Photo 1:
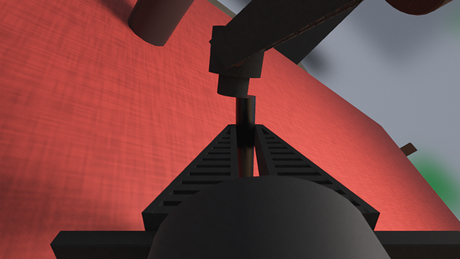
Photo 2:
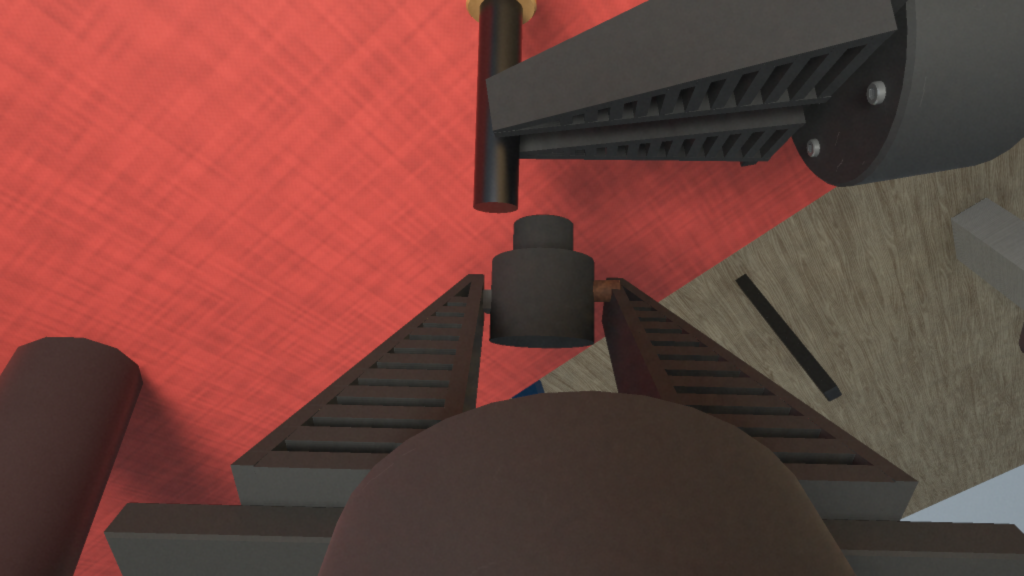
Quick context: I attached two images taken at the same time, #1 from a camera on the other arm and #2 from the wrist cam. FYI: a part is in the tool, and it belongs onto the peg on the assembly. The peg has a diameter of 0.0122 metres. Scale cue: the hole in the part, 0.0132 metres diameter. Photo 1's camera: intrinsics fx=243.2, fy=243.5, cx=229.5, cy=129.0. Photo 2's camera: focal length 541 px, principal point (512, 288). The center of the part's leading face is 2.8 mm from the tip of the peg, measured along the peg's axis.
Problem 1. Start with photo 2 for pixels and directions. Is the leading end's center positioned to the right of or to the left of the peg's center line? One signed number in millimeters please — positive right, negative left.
13
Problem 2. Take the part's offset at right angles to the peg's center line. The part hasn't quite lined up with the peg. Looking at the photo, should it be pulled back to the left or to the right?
It should be pulled back to the left.
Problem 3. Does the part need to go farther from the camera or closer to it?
Closer to the camera, by 7 mm.
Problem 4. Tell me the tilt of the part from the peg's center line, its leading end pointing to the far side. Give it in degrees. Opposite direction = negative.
6.8
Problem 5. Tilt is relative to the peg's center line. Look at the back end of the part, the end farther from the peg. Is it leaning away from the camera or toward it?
Toward it
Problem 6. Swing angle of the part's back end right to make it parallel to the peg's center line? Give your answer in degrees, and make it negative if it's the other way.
0.2
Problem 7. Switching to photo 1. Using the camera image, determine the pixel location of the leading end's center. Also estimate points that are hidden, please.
(232, 94)
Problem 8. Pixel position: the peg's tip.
(245, 96)
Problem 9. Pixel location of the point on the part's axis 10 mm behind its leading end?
(234, 76)
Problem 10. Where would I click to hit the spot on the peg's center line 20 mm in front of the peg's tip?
(246, 61)
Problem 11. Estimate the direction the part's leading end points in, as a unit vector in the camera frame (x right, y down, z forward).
[-0.12, 0.95, 0.29]
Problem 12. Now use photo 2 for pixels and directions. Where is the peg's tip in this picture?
(495, 207)
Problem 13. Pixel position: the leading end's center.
(543, 224)
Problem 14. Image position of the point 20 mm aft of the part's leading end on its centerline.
(542, 293)
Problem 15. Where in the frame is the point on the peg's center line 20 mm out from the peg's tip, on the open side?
(493, 281)
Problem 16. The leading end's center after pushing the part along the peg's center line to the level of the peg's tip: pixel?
(543, 214)
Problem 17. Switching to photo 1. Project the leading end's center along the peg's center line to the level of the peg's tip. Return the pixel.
(232, 99)
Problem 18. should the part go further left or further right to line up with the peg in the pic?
further right
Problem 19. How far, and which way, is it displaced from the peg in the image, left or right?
8 mm left
